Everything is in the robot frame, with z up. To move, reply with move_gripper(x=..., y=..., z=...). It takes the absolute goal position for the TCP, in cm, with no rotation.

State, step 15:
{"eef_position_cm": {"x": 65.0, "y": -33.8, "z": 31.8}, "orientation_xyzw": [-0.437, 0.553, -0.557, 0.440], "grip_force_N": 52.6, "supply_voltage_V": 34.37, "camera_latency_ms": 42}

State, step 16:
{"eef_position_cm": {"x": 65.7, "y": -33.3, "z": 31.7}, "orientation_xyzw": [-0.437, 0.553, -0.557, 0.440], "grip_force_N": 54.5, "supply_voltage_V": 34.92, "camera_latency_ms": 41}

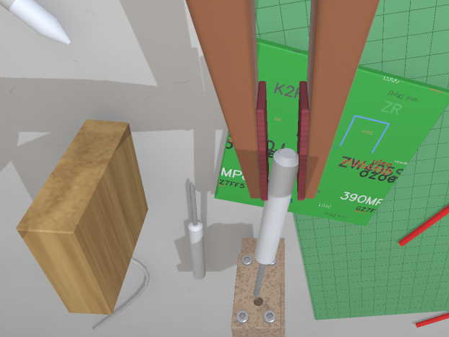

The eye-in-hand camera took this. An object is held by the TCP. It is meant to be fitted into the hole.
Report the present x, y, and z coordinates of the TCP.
{"x": 65.7, "y": -33.3, "z": 31.7}

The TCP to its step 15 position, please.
move_gripper(x=65.0, y=-33.8, z=31.8)
